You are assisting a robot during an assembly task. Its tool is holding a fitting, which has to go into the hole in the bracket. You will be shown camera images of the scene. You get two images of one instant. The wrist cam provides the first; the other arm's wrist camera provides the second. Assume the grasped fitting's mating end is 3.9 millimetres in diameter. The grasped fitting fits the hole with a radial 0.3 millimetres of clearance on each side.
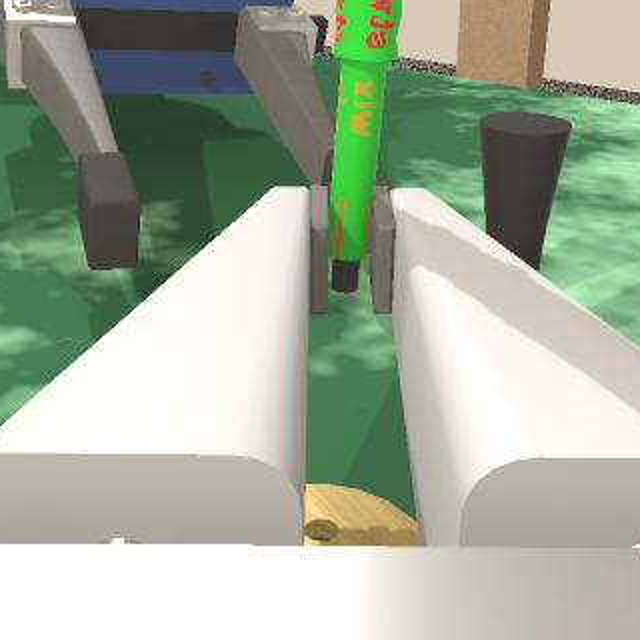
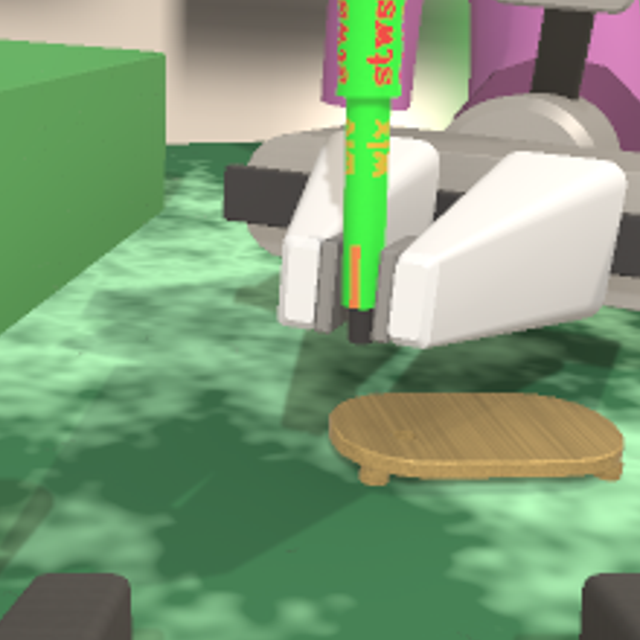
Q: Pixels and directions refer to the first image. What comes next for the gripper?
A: Swing the fitting's rear end 3° left, pivoting on its leading end. Shift the fitting 2 mm left and 24 mm towards the camera. Then slide it straight in.

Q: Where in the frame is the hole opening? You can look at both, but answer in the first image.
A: (321, 530)

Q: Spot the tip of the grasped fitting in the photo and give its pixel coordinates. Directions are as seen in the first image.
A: (343, 288)

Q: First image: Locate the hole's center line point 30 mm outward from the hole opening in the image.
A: (324, 319)

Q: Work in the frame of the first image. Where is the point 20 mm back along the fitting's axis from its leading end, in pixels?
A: (355, 153)

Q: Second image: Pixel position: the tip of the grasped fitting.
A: (361, 340)

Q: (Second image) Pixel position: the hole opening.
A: (404, 435)

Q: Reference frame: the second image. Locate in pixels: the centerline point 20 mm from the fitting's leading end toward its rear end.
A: (365, 199)

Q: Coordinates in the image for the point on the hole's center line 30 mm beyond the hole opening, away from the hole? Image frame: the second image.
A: (424, 263)

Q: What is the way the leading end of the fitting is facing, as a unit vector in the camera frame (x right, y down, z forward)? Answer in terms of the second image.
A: [-0.01, 0.91, 0.42]

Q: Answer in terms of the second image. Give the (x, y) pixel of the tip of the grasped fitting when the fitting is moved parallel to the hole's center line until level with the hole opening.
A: (347, 485)

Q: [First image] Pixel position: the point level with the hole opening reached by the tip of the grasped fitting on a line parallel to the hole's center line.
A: (340, 428)
